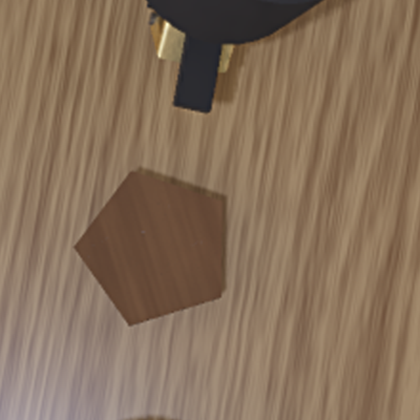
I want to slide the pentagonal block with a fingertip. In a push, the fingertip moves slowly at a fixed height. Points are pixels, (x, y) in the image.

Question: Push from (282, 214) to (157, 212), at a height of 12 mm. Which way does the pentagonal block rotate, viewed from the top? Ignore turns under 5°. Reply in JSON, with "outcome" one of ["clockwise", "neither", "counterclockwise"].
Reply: {"outcome": "counterclockwise"}
